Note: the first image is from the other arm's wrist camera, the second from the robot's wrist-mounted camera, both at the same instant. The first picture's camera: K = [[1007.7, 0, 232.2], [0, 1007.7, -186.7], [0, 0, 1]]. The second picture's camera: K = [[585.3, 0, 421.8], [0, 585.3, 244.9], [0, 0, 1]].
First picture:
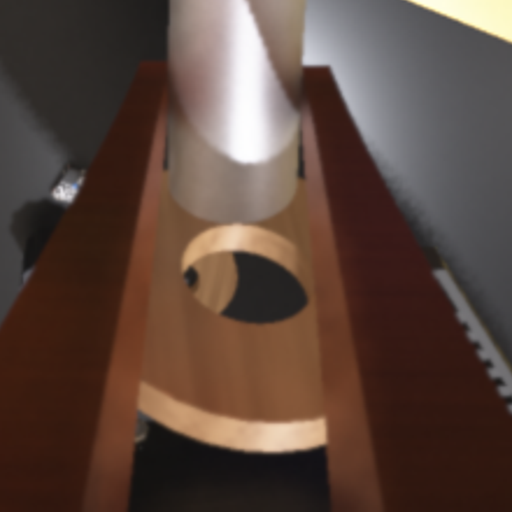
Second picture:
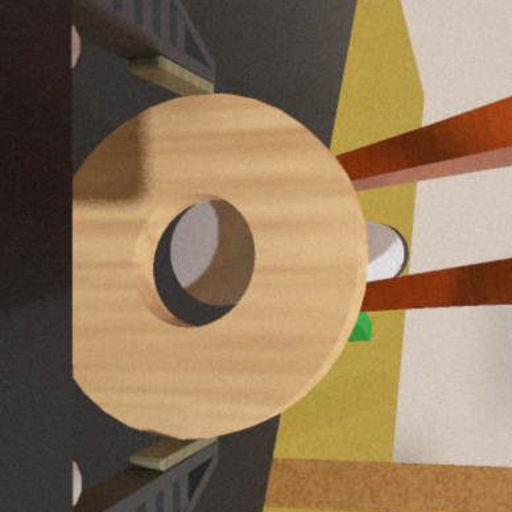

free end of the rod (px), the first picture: (232, 180)
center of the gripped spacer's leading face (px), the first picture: (248, 271)
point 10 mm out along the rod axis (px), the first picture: (230, 232)
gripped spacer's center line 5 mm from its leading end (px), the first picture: (243, 297)
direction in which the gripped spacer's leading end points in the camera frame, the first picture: [0.15, -0.95, -0.29]
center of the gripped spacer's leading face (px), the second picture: (210, 262)
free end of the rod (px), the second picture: (219, 251)
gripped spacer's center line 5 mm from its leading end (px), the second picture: (192, 259)
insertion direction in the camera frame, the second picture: [0.18, 0.02, 0.98]
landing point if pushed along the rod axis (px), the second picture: (247, 262)
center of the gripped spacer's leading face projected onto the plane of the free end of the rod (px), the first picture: (251, 202)
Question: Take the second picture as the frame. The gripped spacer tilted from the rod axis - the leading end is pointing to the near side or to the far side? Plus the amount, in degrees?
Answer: 1.0° to the near side
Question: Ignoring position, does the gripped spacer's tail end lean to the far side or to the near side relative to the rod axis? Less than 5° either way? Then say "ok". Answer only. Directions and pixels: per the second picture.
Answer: ok
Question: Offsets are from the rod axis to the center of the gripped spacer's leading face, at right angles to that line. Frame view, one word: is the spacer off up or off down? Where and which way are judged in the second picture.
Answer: down
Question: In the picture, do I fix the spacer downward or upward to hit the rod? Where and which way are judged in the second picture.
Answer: Fix it upward in the picture.
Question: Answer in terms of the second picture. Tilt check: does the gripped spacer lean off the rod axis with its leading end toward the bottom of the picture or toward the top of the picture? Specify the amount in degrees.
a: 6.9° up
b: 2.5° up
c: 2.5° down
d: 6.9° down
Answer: d
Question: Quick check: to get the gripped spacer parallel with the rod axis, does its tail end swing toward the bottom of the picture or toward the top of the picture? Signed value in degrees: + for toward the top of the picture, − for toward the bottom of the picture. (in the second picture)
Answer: -6.9
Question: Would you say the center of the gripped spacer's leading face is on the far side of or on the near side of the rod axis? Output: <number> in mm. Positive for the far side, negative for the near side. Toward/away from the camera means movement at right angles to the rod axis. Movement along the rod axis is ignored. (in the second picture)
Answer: -5.7
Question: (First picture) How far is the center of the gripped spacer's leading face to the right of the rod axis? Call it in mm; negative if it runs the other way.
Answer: 3.1
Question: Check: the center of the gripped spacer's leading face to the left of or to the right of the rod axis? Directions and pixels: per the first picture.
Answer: right
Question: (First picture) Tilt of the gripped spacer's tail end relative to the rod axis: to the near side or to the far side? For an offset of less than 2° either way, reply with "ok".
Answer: ok
